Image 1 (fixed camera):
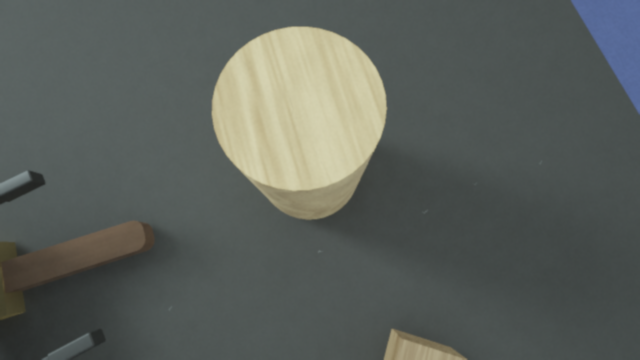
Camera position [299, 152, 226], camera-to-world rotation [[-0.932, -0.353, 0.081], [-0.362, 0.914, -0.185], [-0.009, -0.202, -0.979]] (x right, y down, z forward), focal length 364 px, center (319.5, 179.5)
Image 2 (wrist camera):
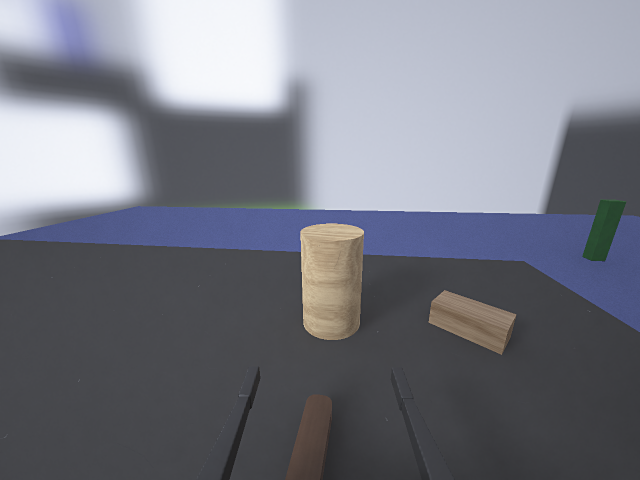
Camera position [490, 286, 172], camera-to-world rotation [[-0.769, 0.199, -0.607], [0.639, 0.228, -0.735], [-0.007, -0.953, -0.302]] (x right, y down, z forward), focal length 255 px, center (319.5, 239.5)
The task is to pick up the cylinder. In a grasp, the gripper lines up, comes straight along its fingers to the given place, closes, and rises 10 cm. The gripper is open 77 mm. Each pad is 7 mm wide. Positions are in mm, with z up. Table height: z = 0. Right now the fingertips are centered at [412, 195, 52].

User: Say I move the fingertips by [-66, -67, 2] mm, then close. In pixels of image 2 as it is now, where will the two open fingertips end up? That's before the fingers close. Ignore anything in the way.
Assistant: [291, 290] and [373, 290]

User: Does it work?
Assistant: No

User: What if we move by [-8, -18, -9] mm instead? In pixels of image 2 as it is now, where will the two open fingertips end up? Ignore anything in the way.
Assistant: [259, 361] and [374, 361]

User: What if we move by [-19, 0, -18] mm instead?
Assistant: [288, 379] and [406, 380]

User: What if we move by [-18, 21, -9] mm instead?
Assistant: [306, 390] and [438, 391]

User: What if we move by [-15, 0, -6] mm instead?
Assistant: [281, 367] and [404, 368]
